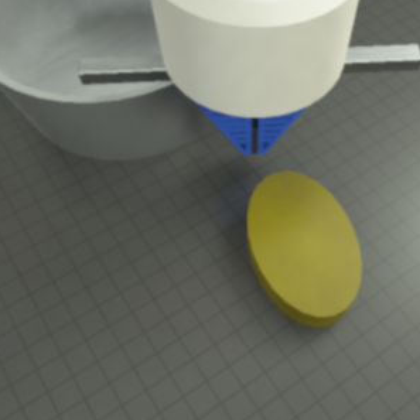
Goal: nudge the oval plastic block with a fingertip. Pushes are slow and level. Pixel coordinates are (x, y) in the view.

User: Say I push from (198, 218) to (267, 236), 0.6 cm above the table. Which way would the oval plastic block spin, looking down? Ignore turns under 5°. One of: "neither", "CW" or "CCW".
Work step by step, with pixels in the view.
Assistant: In the view, it goes mostly right.
The center of mass is at (301, 245).
The push's line passes through the center of mass.
Pushing right, through the center of mass, slides it with almost no turn.
Answer: neither
